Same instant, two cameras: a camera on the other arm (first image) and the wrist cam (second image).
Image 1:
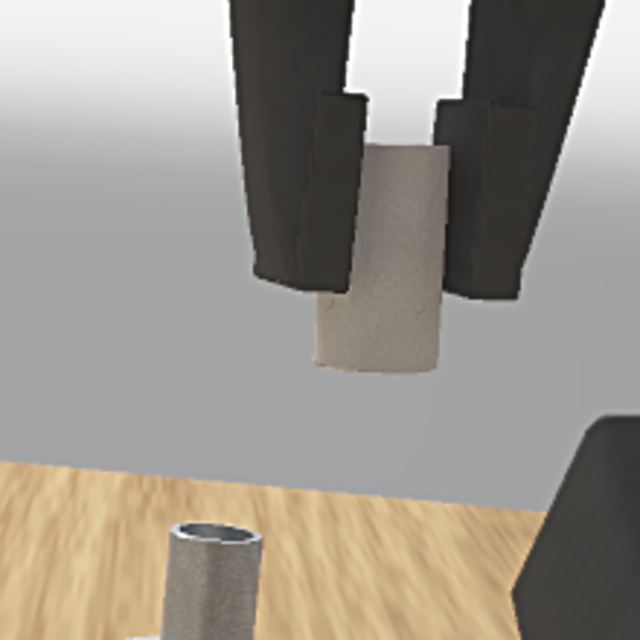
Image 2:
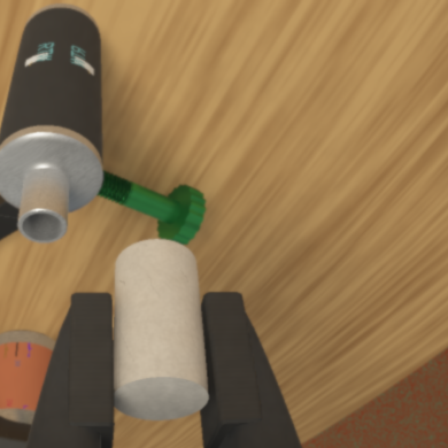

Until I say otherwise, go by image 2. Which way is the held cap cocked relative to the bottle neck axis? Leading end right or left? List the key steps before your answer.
Leading end at (155, 266)
30 mm back along its center line: (160, 398)
If it were straight, that would be at (166, 400)
The difference has a component of 7.0 px left
At about 5.72 px/mm, that's 7.0 / 5.72 = 1.2 mm
Its back end leans asin(1.2 / 30) = 2° that way, so its leading end points right
So: right
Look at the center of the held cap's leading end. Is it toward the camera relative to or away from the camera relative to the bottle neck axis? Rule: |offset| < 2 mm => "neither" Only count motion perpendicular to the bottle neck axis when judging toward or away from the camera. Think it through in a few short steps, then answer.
Image 2: leading end at (155, 266), bottle neck at (42, 227)
Image 1: leading end at (375, 366), bottle neck at (216, 532)
Let g be the gap along the axis, d the offset away from image 2's camera, and s the offset to the right in image 2
s ≈ 25.3 mm
In image 2 it looks 5.8 mm out along the axis: 0.73 g + 0.68 d - 0.09 s = 5.8
In image 1 it looks 25.0 mm out along the axis: 0.98 g - 0.19 d + 0.07 s = 25.0
Solving: g = 21.5 mm, d = -11.2 mm
So: toward
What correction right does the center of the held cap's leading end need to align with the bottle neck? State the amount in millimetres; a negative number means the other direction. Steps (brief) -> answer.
Leading end at (155, 266), bottle neck at (42, 227)
Gap along the axis ≈ 21.4 mm
Pushed straight on, it lands at (149, 194)
Its miss has a component of 106.8 px right
Scale that way ≈ 4.22 px/mm
Offset = 106.8 / 4.22 = 25.3 mm
So: -25.3
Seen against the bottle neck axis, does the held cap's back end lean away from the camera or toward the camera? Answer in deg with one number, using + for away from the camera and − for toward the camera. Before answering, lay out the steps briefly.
If it were straight, the held cap would be seen about 51° from end-on
It's seen about 49° from end-on
Its back end leans 51 - 49 = 2° toward the camera, so its leading end points away from the camera
So: -2
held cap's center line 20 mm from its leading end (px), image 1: (382, 220)
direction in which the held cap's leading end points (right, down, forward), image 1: [-0.02, 0.99, 0.11]
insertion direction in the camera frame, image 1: [-0.07, 0.99, 0.13]
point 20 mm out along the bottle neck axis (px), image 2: (37, 292)
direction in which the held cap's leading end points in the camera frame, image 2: [0.04, -0.77, 0.64]
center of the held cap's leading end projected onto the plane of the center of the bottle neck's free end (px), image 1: (359, 518)
